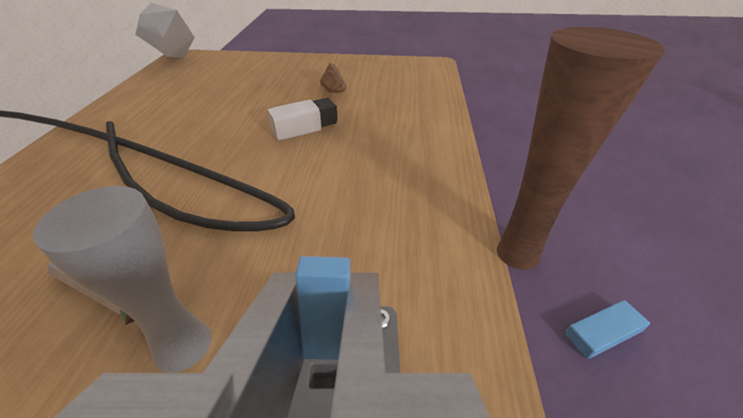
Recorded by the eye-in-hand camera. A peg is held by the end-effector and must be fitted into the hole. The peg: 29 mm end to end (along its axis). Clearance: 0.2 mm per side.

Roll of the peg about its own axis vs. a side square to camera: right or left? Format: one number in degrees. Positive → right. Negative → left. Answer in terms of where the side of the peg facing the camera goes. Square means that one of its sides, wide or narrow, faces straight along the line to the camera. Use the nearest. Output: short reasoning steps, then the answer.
Across its lower end, its midline runs from (306, 349) to (346, 350)
Square to the camera, that would run from (305, 351) to (346, 347)
So it's rolled about 7° left
So: -7

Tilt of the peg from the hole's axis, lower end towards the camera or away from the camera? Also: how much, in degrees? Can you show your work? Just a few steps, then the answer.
If it were straight, the peg would be seen about 28° from end-on
It's seen about 36° from end-on
Its top leans 36 - 28 = 8° away from the camera, so its lower end points towards the camera
So: Towards, 8 deg

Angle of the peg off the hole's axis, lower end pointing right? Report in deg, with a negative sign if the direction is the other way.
-5

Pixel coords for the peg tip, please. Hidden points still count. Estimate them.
(326, 349)

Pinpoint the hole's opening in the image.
(329, 375)

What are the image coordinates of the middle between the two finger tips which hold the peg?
(327, 312)

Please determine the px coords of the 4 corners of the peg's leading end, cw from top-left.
(307, 339), (347, 340), (346, 359), (304, 358)

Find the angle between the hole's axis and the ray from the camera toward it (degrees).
24 deg

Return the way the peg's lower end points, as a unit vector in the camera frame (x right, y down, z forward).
[-0.04, 0.85, 0.53]

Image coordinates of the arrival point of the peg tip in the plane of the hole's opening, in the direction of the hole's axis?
(330, 374)

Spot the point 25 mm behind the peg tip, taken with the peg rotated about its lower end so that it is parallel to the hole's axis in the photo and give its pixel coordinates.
(317, 292)

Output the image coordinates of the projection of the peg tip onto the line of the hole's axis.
(325, 349)
